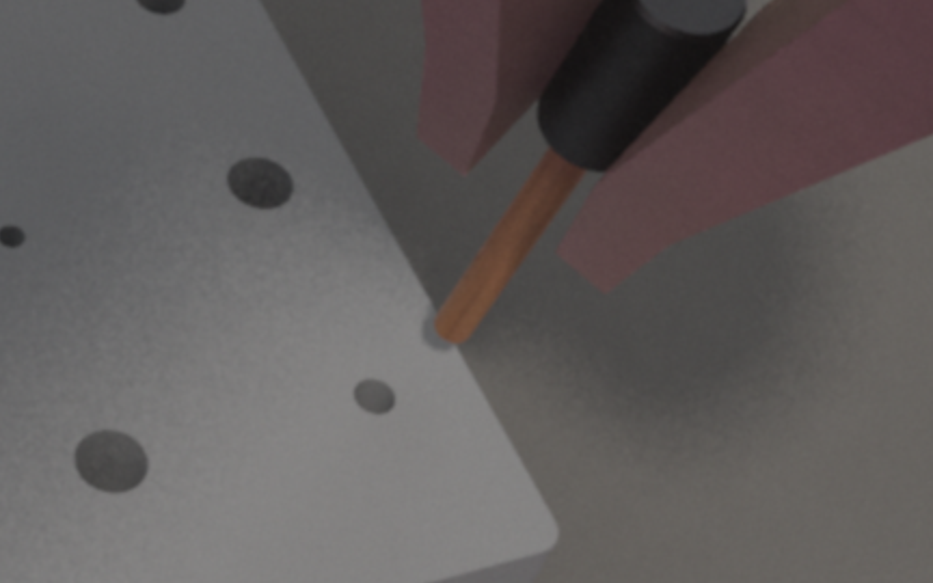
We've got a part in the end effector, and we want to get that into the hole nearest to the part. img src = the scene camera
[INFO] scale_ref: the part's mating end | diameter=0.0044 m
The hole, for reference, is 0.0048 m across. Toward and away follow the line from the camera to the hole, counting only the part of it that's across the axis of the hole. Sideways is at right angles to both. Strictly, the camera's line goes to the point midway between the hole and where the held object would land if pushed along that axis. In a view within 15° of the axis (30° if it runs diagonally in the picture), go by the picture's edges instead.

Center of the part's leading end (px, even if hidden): (451, 327)
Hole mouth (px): (374, 396)
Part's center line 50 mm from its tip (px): (615, 90)
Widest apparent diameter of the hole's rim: 43 px
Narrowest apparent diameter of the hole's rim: 33 px
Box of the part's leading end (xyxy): [436, 313, 467, 341]
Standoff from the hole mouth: 8.7 mm
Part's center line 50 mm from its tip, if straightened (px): (590, 18)
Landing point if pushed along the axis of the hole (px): (431, 371)

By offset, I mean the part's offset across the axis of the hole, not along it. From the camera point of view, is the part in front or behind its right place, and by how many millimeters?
Behind, 6.6 mm

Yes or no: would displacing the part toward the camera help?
Yes

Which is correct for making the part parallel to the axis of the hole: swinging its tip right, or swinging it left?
Right

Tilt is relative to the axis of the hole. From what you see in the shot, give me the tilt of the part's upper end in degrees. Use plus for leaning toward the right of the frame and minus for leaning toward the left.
5°

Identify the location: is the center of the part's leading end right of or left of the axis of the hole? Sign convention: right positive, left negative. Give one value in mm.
4.8

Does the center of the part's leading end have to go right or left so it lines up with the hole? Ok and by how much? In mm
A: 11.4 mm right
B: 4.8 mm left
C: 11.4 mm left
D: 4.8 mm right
B

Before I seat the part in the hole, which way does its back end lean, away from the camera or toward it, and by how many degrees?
Toward the camera, by 8 degrees.

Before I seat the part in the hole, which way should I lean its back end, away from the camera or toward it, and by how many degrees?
Away from the camera, by 8 degrees.
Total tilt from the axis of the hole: 10°
